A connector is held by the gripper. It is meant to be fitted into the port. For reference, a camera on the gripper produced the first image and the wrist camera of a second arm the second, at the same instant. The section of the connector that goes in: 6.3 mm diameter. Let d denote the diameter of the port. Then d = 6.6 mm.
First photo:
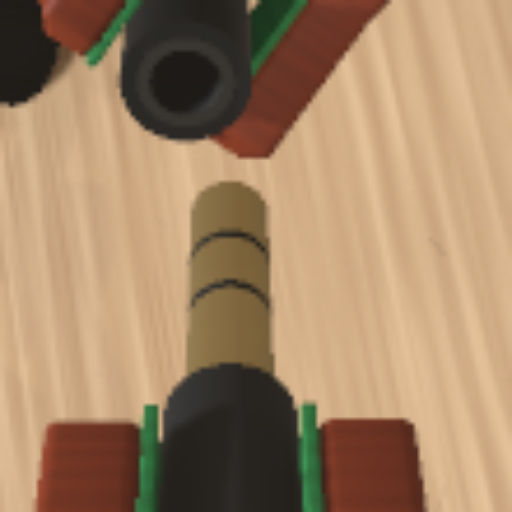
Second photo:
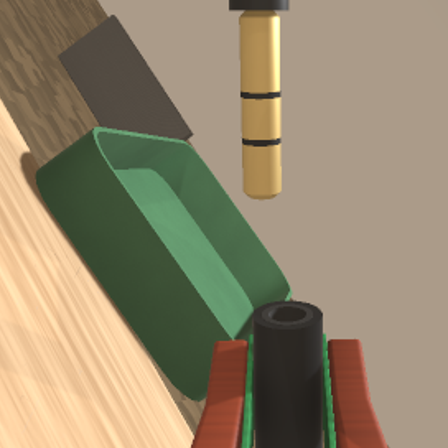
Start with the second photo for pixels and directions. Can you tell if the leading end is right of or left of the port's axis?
Left

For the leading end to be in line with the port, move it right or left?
Right

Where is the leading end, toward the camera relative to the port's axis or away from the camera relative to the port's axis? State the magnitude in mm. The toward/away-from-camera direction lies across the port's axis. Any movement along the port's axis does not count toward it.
Toward, 1.2 mm

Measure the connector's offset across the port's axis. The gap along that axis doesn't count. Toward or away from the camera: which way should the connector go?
Away from the camera
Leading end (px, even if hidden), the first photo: (229, 209)
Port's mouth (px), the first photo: (185, 82)
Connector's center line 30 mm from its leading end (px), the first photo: (230, 420)
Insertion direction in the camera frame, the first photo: [-0.01, -0.40, 0.92]
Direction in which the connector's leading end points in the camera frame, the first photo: [0.00, -0.40, 0.92]
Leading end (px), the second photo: (262, 196)
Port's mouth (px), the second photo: (287, 314)
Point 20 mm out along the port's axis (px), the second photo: (286, 203)
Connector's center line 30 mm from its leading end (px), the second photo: (259, 10)
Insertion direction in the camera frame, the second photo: [0.01, 0.97, 0.22]
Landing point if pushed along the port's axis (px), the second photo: (264, 317)
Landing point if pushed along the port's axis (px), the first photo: (228, 95)
